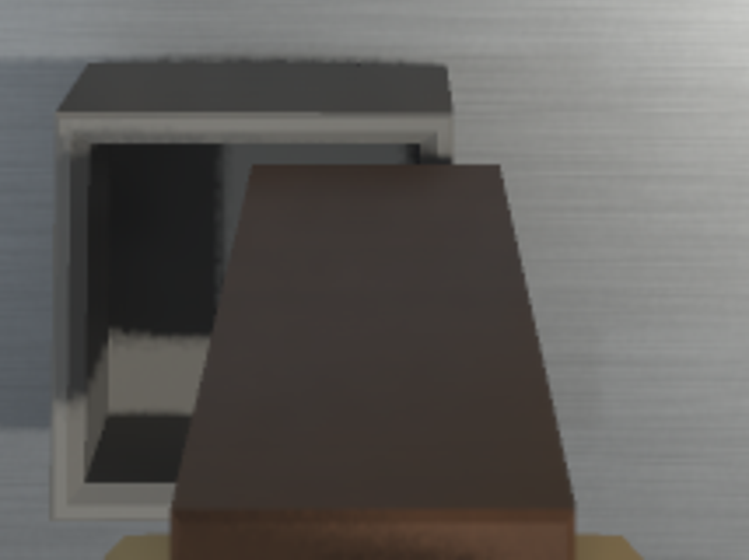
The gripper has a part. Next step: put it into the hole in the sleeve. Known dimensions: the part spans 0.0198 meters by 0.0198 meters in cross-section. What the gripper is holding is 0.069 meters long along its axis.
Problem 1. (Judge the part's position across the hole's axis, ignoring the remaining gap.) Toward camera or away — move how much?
3.7 mm away from the camera.
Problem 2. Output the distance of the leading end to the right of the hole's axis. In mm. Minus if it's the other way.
9.6
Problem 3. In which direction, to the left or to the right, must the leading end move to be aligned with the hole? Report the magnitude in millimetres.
left, 9.6 mm
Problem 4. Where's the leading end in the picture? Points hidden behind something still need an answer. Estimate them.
(375, 287)
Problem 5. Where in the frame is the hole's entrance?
(252, 317)
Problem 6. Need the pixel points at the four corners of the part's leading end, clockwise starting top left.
(258, 168), (493, 168), (492, 408), (256, 407)
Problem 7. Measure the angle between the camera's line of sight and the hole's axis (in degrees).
17.5°
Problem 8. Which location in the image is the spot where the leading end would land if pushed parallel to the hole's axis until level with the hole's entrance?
(375, 282)
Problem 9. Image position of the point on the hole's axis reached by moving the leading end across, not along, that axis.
(251, 322)
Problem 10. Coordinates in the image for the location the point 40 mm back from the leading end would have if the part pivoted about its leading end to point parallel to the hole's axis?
(373, 483)
